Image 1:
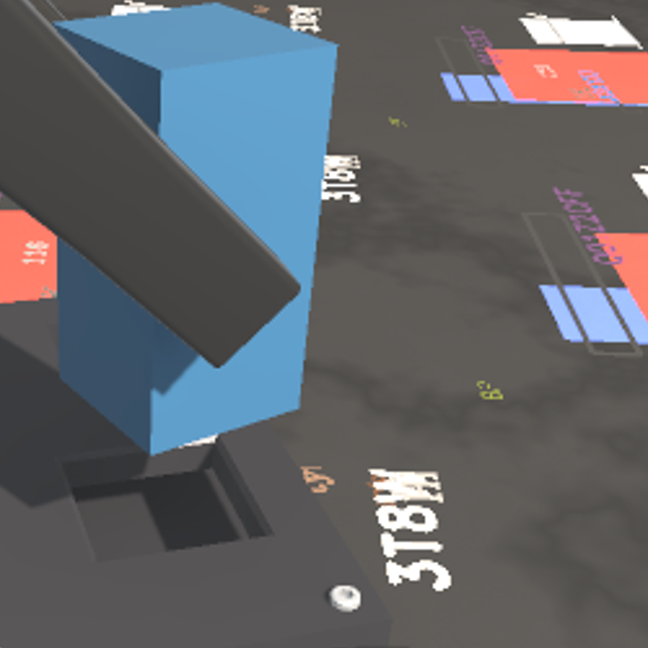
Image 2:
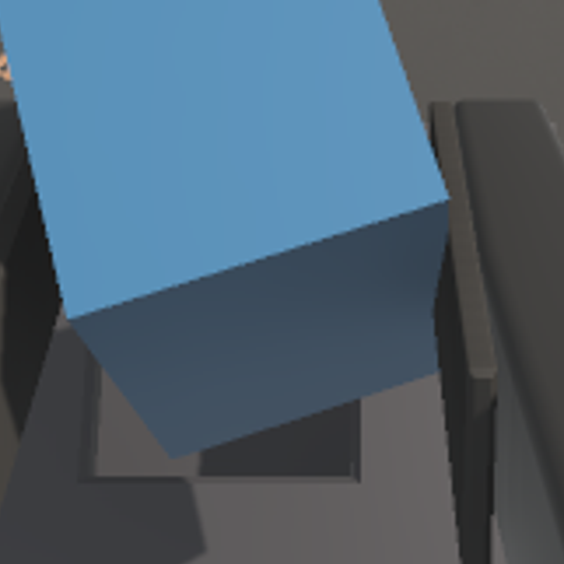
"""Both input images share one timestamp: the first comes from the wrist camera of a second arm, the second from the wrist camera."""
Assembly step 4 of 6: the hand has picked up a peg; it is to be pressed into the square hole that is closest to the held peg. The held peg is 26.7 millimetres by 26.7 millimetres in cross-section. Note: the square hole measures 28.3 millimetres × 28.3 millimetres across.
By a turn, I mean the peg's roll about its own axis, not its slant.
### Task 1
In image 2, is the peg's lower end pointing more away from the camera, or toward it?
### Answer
Away
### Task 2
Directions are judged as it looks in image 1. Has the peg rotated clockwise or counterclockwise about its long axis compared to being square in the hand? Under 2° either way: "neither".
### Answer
Counterclockwise
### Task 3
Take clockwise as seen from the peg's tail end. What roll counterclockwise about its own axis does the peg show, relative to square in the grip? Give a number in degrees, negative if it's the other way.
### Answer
17
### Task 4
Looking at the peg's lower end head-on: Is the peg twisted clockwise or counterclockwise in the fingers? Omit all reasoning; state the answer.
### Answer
Clockwise
